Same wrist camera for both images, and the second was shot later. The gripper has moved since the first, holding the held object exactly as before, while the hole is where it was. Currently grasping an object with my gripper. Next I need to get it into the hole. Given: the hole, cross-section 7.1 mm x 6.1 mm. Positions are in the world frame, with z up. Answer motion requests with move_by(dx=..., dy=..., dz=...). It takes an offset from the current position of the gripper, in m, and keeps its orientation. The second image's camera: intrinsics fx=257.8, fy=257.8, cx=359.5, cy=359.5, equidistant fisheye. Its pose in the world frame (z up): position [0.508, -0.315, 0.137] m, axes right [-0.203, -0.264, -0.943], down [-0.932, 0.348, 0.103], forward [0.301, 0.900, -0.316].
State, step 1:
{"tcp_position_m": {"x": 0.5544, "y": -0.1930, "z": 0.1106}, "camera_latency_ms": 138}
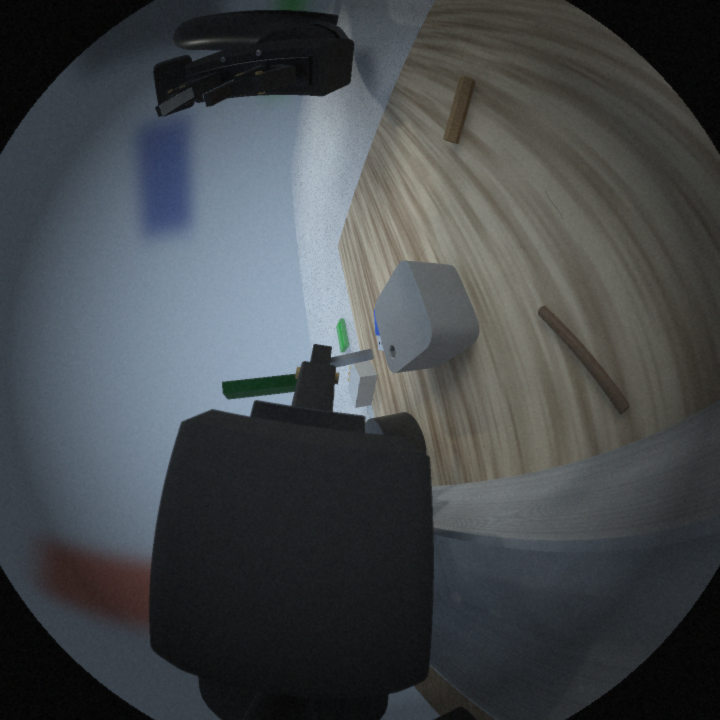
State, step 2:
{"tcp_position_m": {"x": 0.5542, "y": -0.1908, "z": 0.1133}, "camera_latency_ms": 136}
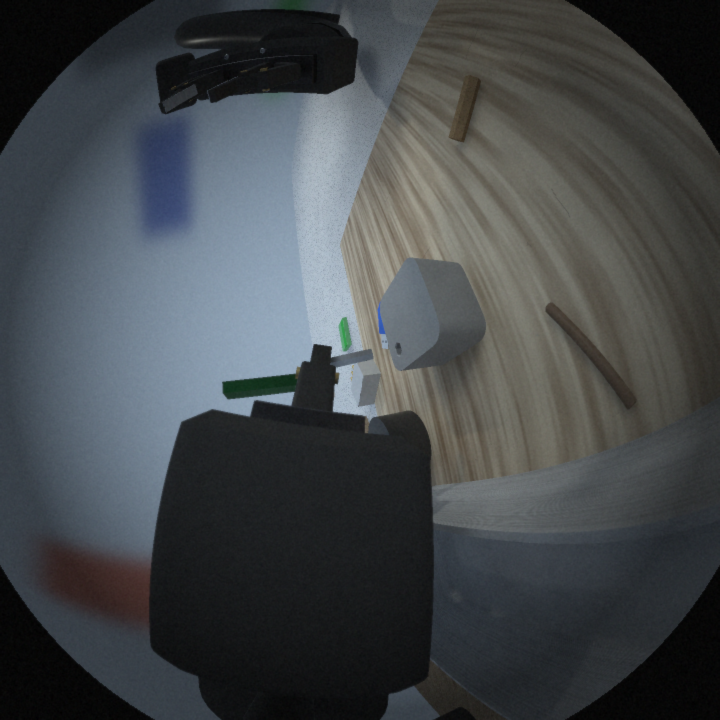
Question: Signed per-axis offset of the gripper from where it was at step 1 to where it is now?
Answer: {"x": -0.0002, "y": 0.0022, "z": 0.0027}
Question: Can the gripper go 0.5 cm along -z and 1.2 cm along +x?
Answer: move_by(dx=0.0120, dy=0.0000, dz=-0.0050)
